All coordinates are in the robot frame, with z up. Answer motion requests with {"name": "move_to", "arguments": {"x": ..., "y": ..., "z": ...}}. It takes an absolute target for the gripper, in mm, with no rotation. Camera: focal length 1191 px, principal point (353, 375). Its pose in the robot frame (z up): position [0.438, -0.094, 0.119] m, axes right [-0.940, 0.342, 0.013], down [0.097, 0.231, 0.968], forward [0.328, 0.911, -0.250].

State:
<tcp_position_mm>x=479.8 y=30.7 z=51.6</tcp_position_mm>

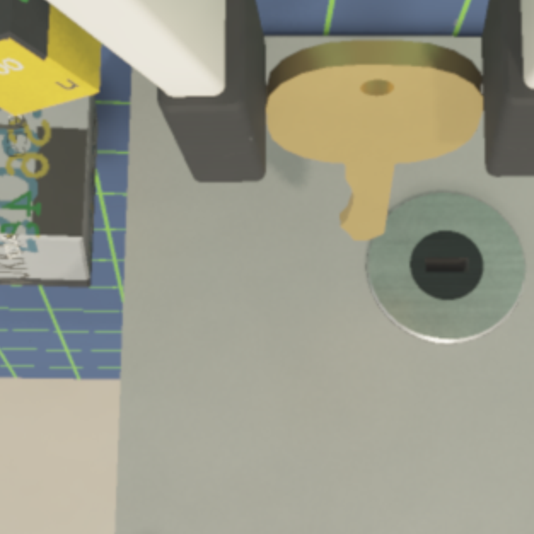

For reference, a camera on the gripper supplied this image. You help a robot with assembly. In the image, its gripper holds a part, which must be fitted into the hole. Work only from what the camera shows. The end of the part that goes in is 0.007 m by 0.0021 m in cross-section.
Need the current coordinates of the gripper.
x=479.8 y=30.7 z=51.6

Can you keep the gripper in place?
{"name": "move_to", "arguments": {"x": 479.8, "y": 30.7, "z": 51.6}}

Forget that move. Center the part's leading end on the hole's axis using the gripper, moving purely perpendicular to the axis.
{"name": "move_to", "arguments": {"x": 465.1, "y": 36.5, "z": 49.7}}
